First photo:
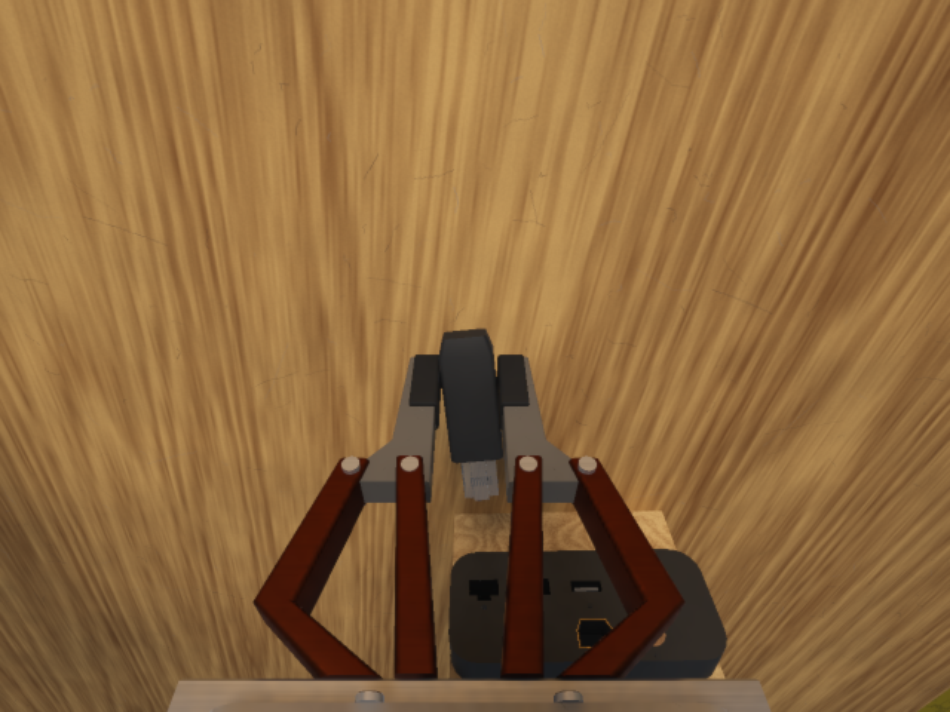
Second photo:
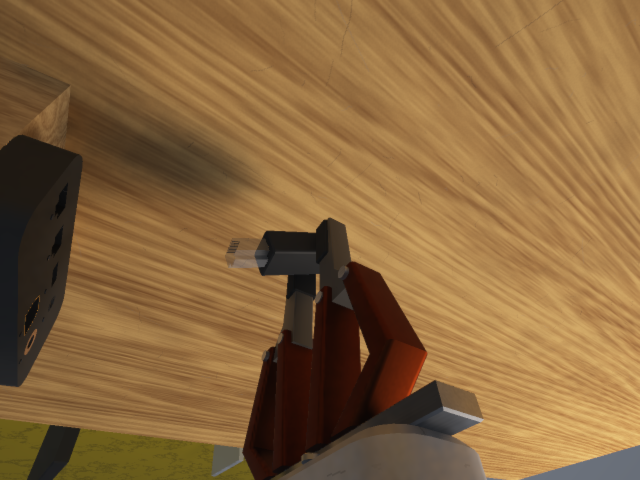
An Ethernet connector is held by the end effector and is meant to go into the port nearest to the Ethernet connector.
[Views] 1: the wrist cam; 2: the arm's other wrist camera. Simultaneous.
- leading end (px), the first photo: [481, 491]
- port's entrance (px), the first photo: [483, 587]
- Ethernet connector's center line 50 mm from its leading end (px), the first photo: [466, 354]
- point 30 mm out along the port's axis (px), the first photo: [482, 542]
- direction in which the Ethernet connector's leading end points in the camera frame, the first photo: [0.10, 0.95, 0.29]
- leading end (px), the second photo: [230, 253]
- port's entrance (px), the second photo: [62, 200]
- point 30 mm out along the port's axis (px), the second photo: [154, 228]
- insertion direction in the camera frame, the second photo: [-0.87, -0.30, -0.40]
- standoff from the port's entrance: 60.1 mm
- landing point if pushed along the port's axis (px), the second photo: [60, 203]
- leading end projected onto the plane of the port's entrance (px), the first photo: [484, 590]

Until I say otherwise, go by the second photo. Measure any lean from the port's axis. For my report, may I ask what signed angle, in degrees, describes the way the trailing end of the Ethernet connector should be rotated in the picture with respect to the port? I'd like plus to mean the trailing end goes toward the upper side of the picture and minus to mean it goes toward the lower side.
-16°

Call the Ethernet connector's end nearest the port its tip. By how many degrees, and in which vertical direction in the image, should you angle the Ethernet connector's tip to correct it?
16° up

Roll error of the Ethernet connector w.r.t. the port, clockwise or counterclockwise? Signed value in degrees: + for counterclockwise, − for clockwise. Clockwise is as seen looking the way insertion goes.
0

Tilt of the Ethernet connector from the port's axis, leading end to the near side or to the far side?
near side

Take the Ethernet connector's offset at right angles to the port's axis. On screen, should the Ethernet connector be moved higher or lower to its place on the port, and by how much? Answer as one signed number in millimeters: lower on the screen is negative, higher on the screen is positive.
+0.9 mm

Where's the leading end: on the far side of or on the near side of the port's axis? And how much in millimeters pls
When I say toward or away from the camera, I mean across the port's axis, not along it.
near side, 0.9 mm
